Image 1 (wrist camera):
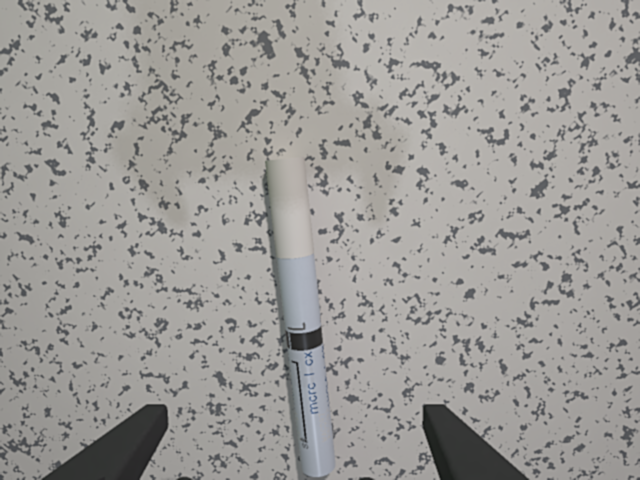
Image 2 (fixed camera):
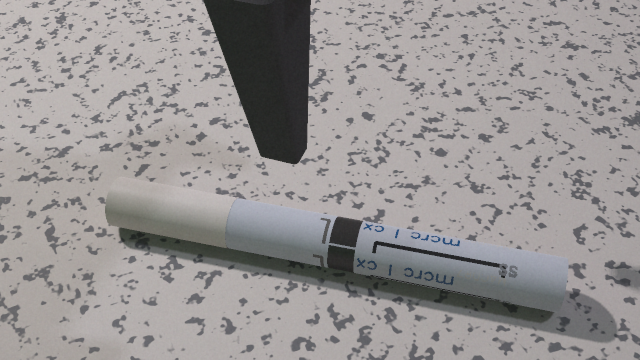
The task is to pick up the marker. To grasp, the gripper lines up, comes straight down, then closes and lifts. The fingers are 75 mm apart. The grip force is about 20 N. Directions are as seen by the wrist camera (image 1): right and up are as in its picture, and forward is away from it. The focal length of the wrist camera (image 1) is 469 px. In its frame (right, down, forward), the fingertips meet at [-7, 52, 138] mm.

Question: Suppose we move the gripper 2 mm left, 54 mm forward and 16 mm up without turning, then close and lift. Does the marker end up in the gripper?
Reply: No.
